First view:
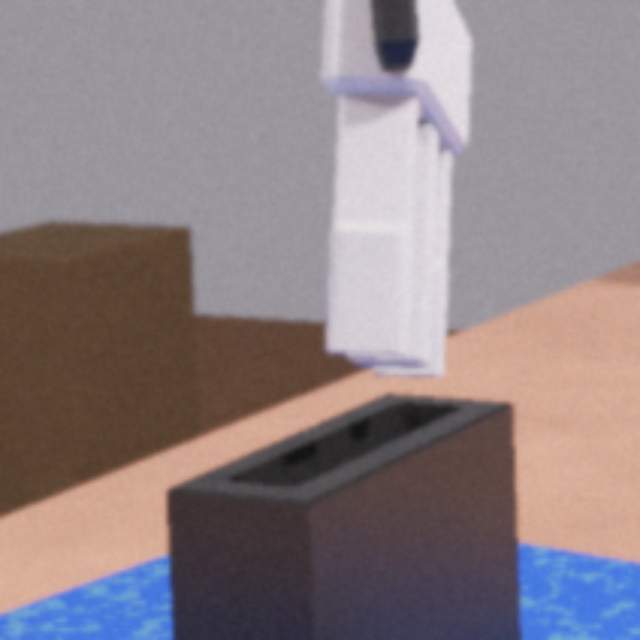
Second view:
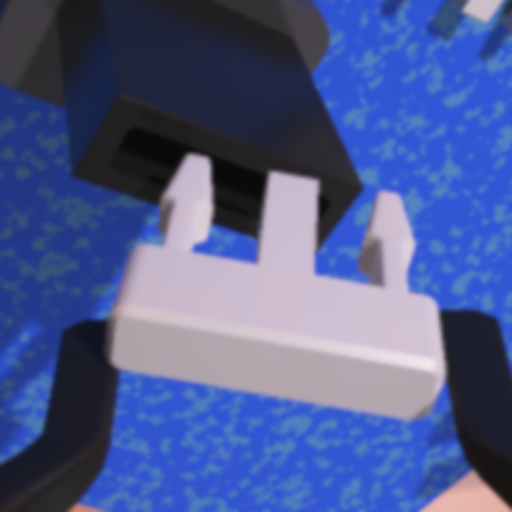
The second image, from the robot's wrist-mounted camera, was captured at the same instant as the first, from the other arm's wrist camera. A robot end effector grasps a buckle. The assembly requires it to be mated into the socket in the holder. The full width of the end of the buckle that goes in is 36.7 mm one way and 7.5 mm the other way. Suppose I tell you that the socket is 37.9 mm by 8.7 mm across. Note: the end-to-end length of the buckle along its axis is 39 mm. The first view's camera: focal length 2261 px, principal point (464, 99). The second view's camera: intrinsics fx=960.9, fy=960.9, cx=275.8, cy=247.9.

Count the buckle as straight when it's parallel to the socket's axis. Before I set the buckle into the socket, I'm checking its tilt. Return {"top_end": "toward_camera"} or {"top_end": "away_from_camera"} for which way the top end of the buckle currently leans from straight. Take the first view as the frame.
{"top_end": "away_from_camera"}
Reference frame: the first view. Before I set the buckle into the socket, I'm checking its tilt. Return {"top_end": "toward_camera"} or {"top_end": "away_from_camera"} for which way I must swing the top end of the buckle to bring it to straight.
{"top_end": "toward_camera"}
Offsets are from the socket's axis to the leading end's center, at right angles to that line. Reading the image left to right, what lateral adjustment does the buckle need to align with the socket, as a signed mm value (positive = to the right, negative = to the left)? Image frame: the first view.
-4 mm
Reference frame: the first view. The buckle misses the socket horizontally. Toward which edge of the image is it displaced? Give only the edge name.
right
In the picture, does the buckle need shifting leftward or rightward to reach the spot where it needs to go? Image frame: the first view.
It needs shifting leftward.
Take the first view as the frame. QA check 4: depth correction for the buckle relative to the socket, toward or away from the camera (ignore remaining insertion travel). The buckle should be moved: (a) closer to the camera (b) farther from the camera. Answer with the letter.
b
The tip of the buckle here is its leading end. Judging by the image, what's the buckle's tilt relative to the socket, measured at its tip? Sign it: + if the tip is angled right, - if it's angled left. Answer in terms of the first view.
-5°
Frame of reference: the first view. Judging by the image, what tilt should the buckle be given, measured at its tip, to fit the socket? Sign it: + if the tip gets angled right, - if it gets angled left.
5°
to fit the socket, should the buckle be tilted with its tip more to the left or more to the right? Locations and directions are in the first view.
right
